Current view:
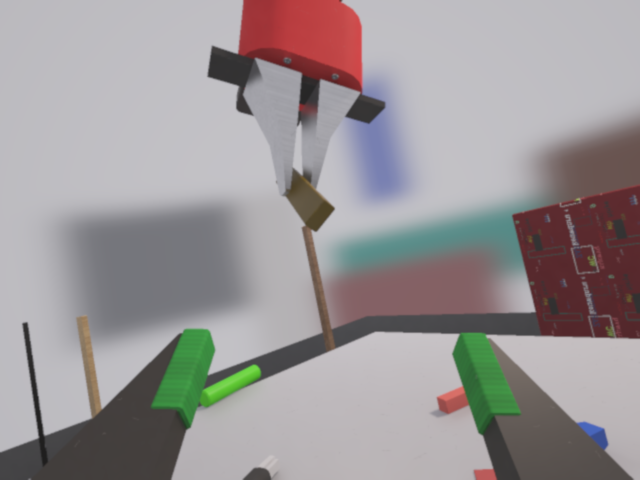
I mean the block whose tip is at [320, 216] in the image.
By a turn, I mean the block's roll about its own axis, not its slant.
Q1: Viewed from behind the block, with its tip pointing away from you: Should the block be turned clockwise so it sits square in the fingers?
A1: yes
